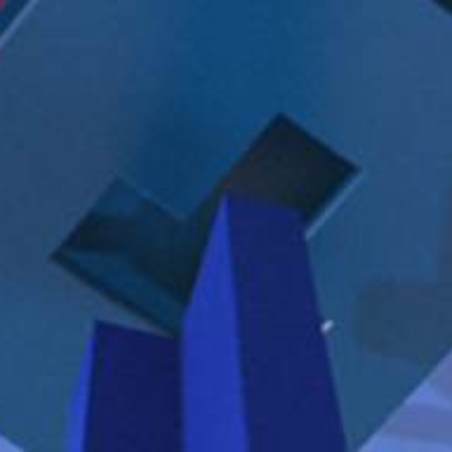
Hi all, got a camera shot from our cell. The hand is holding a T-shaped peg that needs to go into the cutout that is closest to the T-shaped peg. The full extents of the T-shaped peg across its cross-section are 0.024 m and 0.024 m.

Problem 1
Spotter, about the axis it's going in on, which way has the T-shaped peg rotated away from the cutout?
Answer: Counterclockwise
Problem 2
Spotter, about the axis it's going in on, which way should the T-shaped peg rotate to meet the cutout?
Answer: Clockwise
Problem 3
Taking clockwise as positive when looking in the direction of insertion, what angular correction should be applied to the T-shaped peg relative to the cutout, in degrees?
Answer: 21°
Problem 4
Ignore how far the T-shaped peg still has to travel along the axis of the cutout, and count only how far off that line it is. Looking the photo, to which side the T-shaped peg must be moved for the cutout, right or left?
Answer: Right
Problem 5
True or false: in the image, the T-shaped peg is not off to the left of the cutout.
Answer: False
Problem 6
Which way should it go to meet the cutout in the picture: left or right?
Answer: Right
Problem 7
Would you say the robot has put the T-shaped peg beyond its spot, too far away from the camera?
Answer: Yes
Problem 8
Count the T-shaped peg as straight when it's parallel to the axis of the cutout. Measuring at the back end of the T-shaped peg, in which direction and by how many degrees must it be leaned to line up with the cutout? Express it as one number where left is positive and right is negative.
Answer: +3°
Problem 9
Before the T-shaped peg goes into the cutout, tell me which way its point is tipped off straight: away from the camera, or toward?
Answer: Away
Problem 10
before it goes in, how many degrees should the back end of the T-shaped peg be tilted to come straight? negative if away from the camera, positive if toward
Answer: -5°
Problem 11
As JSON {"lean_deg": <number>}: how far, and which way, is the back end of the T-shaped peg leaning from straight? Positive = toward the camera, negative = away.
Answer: {"lean_deg": 5}
